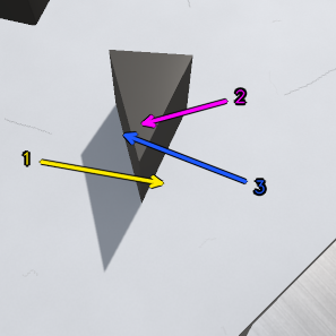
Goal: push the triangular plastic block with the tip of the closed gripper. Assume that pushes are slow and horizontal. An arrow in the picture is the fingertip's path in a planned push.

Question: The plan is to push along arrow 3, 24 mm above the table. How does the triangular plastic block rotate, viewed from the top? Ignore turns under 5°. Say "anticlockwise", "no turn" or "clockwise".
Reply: clockwise
